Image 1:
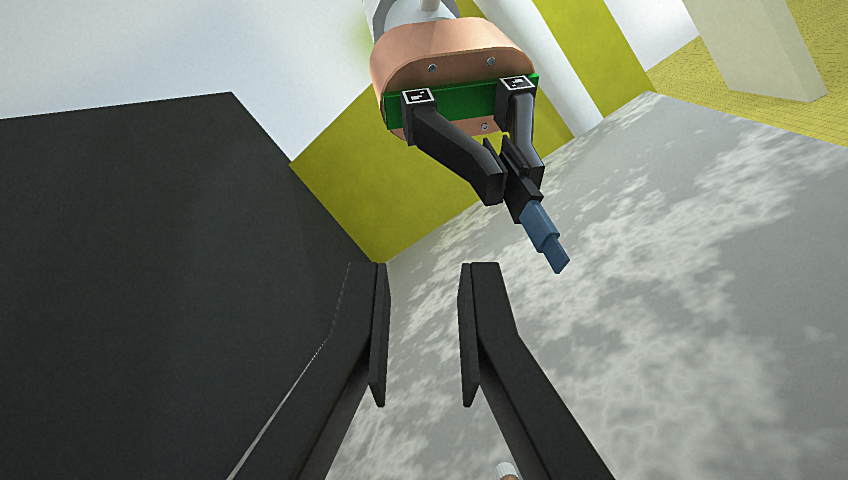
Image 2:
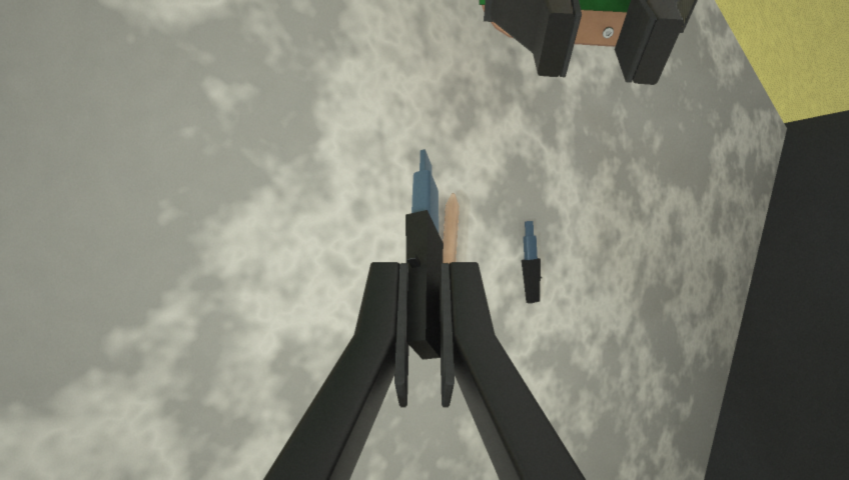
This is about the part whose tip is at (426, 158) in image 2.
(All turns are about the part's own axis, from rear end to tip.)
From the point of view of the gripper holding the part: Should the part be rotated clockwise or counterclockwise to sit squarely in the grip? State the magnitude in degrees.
clockwise, 18 degrees

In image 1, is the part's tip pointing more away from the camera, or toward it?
toward
